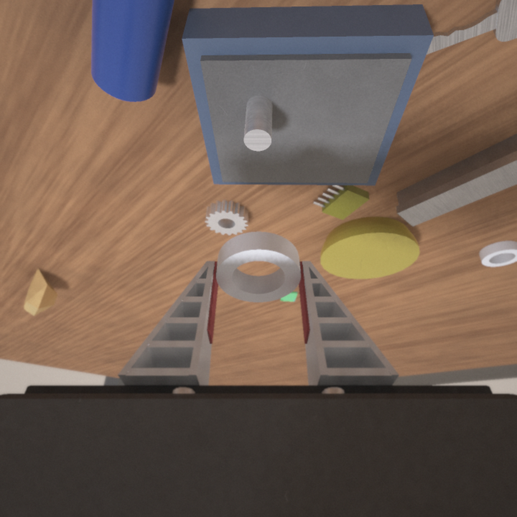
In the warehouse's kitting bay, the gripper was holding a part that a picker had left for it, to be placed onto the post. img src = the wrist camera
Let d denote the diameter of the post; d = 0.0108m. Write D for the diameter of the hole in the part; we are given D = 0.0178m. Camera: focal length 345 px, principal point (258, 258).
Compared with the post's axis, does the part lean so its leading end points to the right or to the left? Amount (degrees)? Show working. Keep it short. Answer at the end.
Leading end at (258, 260)
10 mm back along its center line: (258, 282)
If it were straight, that would be at (257, 286)
The difference has a component of 1.1 px to the right
At about 3.01 px/mm, that's 1.1 / 3.01 = 0.4 mm
Its back end leans asin(0.4 / 10) = 2° that way, so its leading end points to the left
Answer: 2° left
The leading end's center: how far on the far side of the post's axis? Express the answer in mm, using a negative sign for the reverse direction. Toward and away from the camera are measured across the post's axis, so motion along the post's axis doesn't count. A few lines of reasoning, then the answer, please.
Leading end at (258, 260), post at (257, 140)
Gap along the axis ≈ 47.0 mm
Pushed straight on, it lands at (262, 160)
Its miss has a component of 19.9 px further from the camera
Scale that way ≈ 1.88 px/mm
Offset = 19.9 / 1.88 = 10.6 mm
Answer: +10.6
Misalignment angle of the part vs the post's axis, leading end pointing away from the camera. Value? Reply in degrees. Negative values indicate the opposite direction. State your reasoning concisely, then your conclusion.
If it were straight, the part would be seen about 61° from end-on
It's seen about 49° from end-on
Its back end leans 61 - 49 = 12° nearer to the camera, so its leading end points further from the camera
Answer: +12
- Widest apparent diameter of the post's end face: 28 px
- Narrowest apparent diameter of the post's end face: 22 px
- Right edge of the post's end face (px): (271, 141)
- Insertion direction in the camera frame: [0.04, -0.87, 0.48]
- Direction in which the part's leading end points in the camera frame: [-0.01, -0.75, 0.66]
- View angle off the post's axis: 42°
